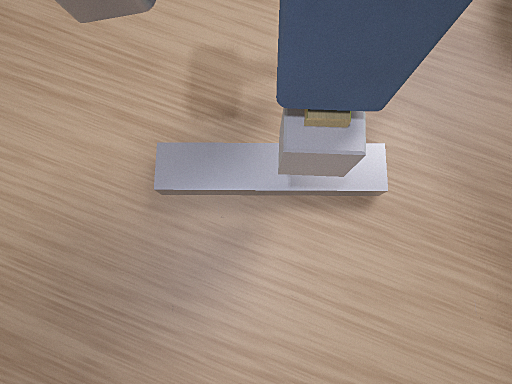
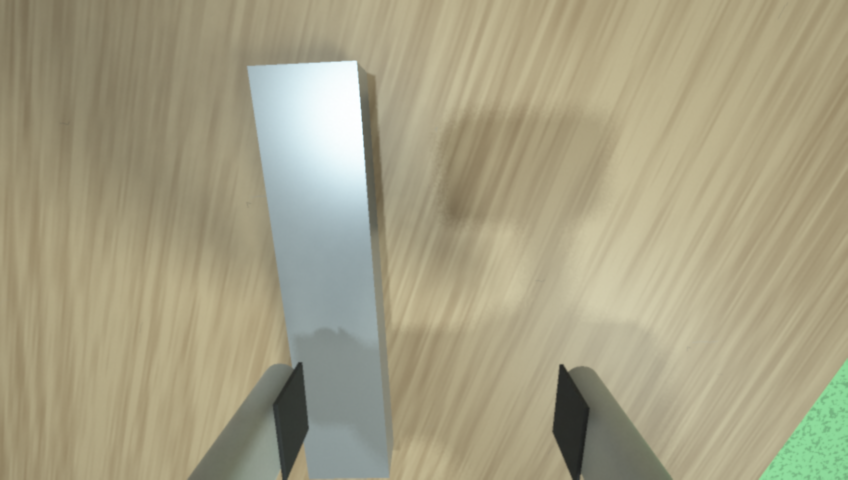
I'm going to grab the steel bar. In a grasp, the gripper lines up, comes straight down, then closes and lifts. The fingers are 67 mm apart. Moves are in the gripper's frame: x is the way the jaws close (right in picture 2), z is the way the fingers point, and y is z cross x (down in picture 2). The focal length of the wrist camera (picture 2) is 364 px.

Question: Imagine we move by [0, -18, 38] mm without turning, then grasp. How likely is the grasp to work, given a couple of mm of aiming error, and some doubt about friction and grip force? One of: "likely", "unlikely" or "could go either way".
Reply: unlikely

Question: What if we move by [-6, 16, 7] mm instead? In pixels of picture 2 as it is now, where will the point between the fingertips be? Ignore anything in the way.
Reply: [411, 425]

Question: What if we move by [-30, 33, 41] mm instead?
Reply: [356, 397]

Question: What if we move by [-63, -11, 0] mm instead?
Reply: [189, 357]
